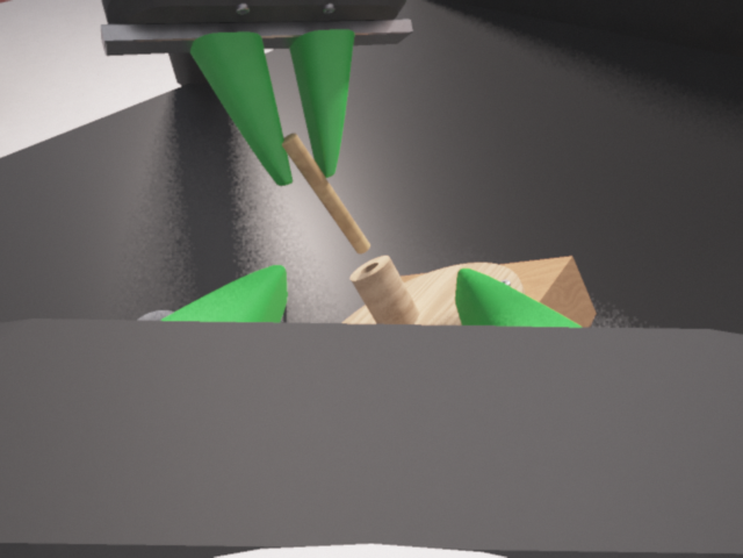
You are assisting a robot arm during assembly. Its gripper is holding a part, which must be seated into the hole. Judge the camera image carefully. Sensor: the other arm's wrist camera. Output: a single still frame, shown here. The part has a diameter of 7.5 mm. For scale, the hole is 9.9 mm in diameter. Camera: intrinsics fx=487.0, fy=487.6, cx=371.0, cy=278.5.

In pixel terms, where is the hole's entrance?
[369, 268]

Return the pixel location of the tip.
[363, 248]

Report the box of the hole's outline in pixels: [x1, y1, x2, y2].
[360, 262, 378, 273]

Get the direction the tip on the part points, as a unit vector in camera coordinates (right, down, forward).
[0.45, 0.63, 0.63]

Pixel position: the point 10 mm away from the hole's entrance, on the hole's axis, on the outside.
[359, 250]

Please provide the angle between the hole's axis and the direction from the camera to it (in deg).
74°

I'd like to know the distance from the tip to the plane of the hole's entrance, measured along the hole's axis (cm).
0.9 cm

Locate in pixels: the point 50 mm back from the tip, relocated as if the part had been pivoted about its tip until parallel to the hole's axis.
[310, 154]

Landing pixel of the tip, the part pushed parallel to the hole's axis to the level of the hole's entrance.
[372, 263]

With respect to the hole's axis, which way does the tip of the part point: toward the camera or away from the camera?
Away

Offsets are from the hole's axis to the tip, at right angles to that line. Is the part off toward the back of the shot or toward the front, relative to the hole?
Toward the back

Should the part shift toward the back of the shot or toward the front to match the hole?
Toward the front

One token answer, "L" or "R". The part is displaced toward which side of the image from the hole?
R

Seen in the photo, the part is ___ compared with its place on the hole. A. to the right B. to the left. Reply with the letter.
A

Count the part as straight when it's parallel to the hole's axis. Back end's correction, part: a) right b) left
a
